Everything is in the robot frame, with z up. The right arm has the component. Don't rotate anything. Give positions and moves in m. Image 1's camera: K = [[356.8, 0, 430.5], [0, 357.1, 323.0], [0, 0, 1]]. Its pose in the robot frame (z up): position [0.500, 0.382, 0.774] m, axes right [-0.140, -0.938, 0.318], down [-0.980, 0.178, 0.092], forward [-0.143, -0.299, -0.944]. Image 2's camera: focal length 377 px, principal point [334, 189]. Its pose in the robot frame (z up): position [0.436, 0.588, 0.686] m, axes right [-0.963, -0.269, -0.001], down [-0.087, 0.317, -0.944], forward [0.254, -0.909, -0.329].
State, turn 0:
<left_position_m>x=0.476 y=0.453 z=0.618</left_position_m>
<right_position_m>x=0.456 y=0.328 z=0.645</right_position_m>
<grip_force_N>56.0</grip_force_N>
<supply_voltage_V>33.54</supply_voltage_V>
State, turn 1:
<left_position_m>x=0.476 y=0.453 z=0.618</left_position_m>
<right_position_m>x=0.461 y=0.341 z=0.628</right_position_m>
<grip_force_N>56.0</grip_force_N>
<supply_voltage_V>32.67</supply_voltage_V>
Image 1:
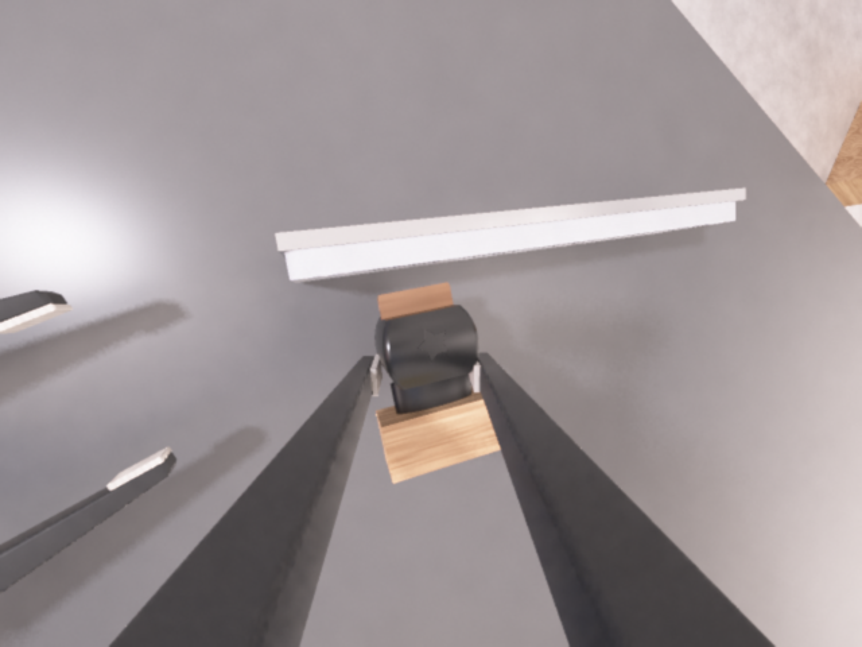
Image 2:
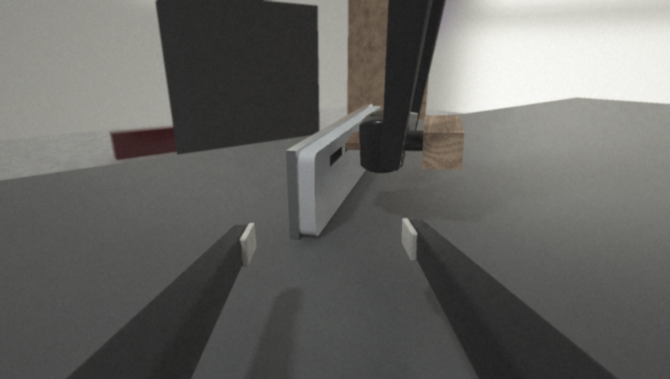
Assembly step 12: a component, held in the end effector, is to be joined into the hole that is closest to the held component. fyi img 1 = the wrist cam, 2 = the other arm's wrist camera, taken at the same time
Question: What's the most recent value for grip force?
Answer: 56.0 N
